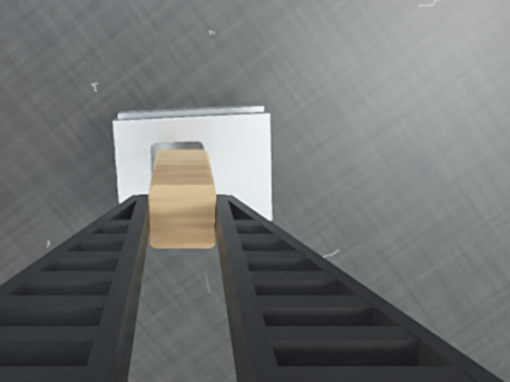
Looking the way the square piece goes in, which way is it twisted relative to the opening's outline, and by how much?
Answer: Clockwise, 3°
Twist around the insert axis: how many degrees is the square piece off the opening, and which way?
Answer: 3°, clockwise
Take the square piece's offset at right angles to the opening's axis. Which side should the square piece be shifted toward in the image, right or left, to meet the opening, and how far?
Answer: Left, 2 mm
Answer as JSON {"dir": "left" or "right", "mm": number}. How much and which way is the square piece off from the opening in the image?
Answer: {"dir": "right", "mm": 2}
